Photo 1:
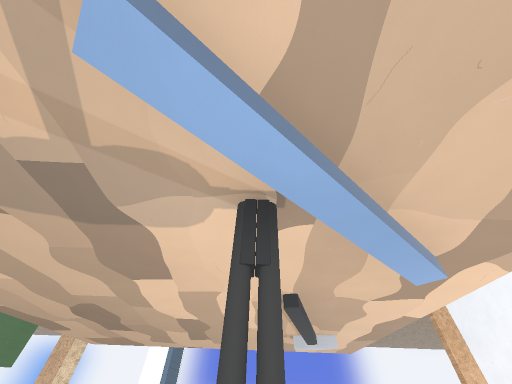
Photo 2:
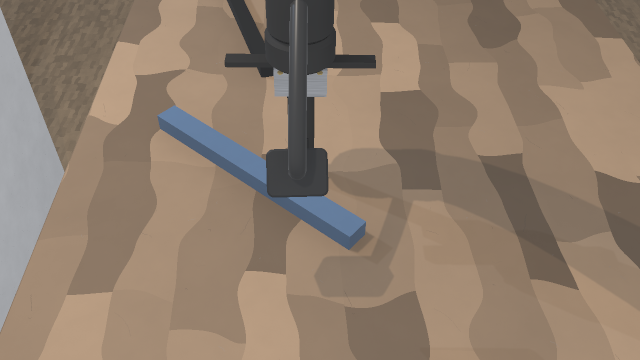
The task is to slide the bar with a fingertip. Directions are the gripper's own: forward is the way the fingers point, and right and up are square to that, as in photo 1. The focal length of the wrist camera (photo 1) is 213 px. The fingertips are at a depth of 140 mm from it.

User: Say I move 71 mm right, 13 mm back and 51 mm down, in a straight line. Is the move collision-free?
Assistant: Yes

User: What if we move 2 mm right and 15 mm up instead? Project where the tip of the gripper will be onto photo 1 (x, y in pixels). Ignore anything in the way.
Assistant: [260, 191]

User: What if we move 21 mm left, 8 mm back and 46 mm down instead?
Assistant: [228, 252]

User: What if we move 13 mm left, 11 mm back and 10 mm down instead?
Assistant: [236, 229]
